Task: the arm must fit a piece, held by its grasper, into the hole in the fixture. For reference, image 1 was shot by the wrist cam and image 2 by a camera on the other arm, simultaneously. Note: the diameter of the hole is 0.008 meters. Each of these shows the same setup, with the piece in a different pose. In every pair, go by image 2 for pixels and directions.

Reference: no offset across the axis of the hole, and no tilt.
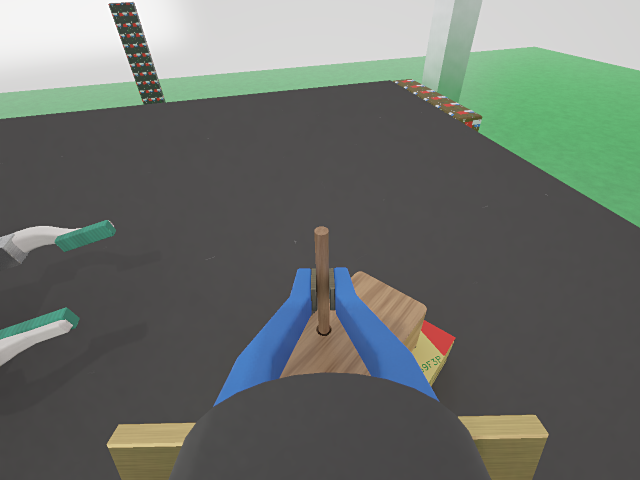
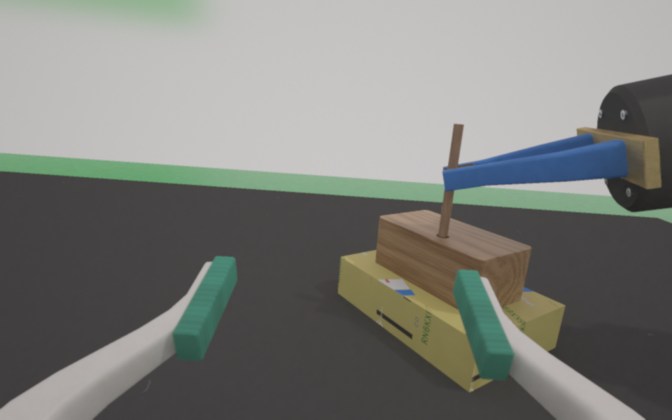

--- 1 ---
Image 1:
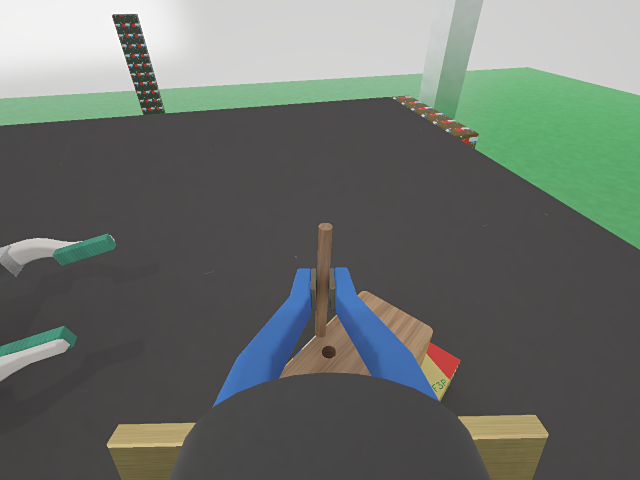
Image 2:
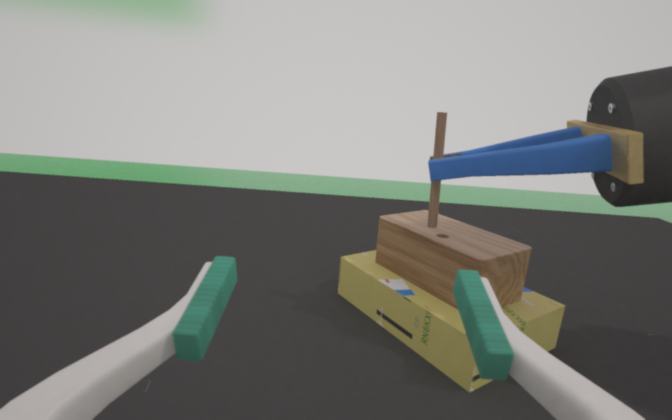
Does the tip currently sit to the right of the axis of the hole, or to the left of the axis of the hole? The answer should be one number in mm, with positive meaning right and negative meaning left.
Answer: -7
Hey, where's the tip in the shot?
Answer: (432,226)
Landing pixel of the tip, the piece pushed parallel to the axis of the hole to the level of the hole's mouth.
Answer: (430,236)

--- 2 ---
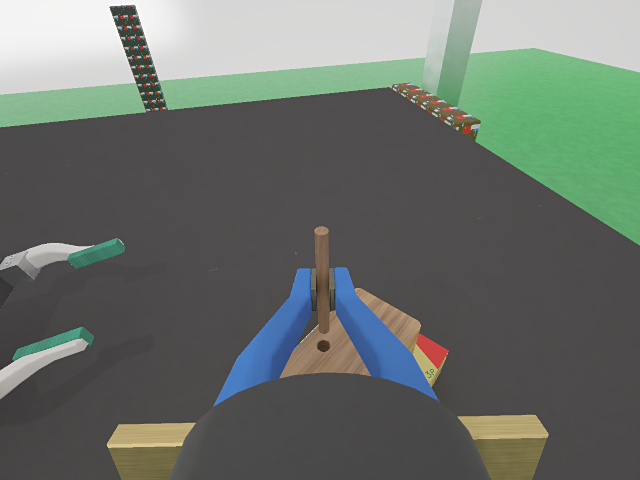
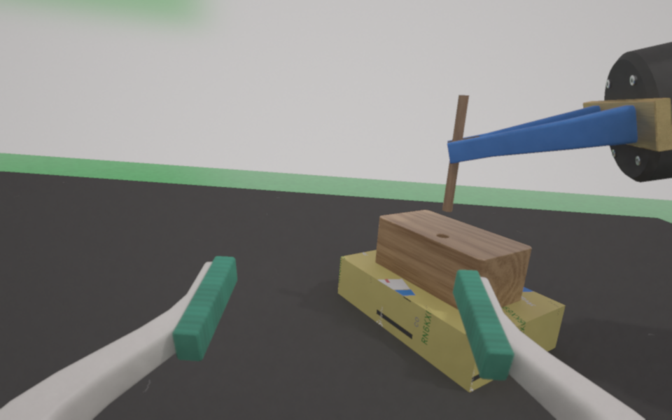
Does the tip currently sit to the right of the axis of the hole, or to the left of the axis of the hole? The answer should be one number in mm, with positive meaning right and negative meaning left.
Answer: 0
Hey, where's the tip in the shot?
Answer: (447,210)
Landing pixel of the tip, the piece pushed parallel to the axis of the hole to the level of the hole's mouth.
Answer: (443,235)

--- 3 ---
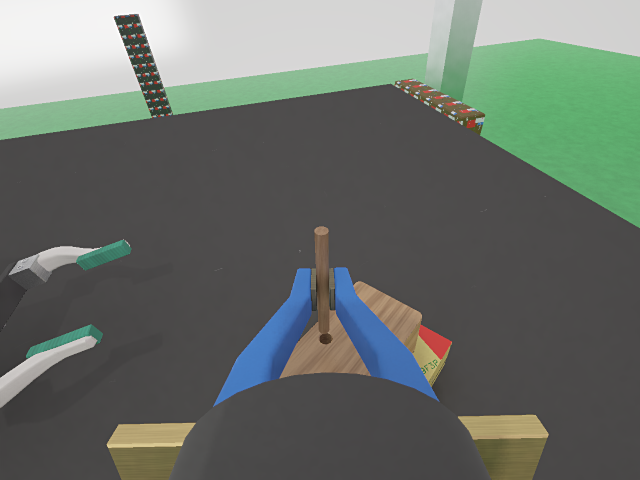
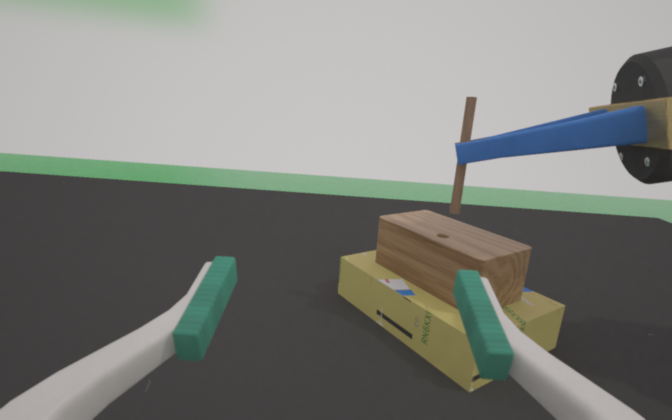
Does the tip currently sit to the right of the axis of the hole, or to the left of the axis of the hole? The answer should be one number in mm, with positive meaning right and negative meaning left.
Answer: 5
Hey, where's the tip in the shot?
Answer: (454,212)
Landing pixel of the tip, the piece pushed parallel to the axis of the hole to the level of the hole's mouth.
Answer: (450,237)

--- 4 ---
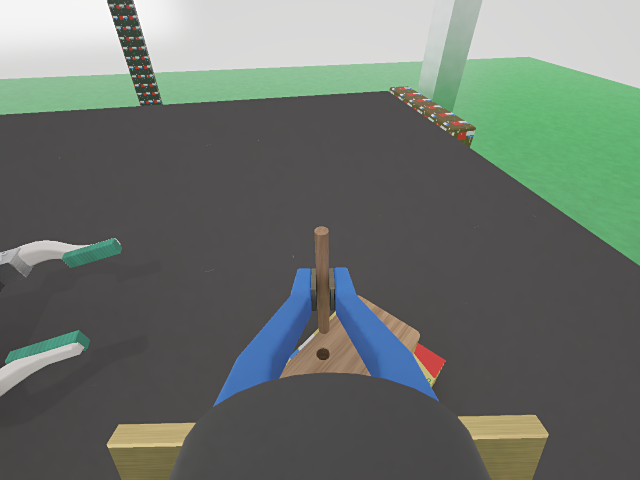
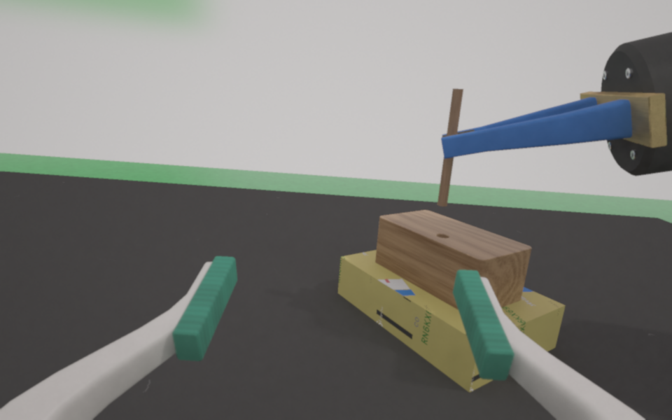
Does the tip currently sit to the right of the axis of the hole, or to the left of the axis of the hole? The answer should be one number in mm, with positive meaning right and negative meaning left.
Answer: -3
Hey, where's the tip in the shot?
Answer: (442,205)
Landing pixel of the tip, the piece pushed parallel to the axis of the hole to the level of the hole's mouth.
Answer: (437,235)

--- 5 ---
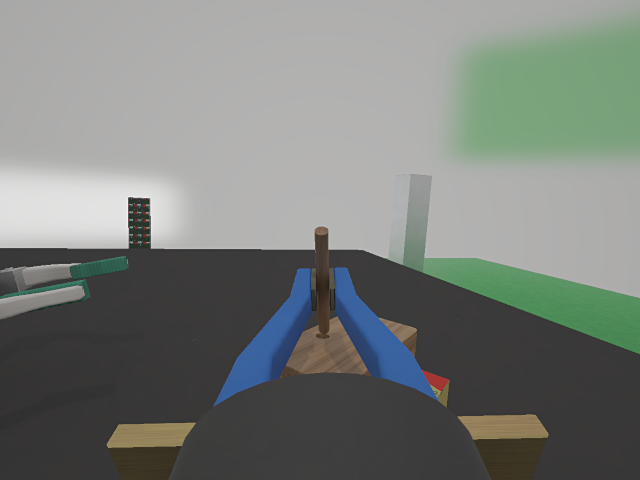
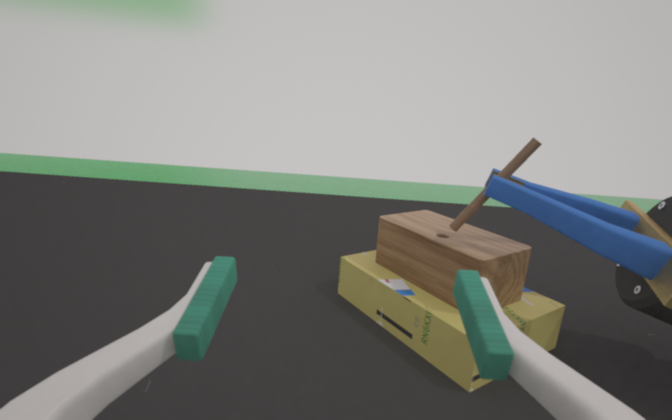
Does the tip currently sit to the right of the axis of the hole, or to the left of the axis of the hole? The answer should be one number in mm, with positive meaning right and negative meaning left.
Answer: 6
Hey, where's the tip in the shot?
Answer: (453,228)
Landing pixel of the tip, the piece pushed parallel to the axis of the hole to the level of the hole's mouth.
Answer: (451,237)
